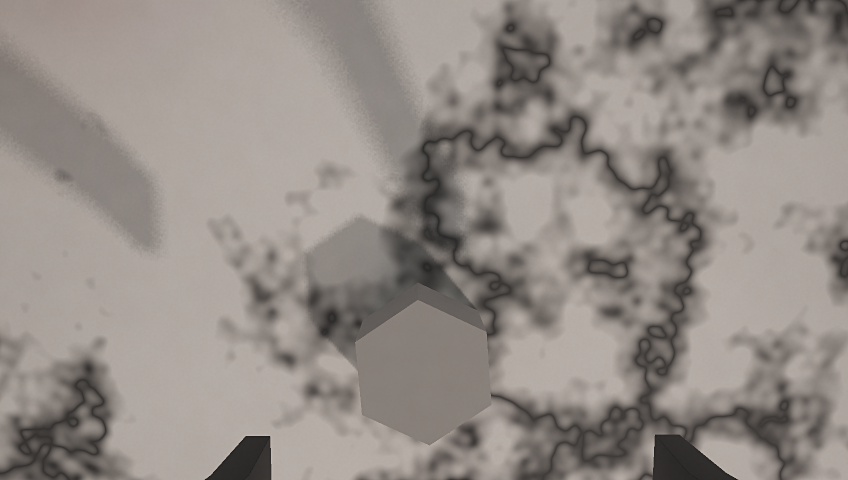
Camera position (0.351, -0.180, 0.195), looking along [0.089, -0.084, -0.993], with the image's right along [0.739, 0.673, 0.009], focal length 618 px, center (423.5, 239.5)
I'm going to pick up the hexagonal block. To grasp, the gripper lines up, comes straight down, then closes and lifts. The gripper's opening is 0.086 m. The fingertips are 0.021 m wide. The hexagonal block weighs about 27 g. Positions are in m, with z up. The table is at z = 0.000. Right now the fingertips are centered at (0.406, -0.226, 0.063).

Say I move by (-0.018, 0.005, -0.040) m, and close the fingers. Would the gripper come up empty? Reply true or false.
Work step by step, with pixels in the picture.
Open fingertips: (270, 356) and (569, 356)
Their height above the table: 0.023 m
Way in: clear.
The fingers overlap it by 0.003 m from their tips.
Width at the pads: 0.037 m
Once gripped, the pads press on it head-on.
Weight: about 27 g
Center of mass: (423, 359), 0.004 m horizontally from the middle of where it's gripped
The pads can hold that.
Answer: false
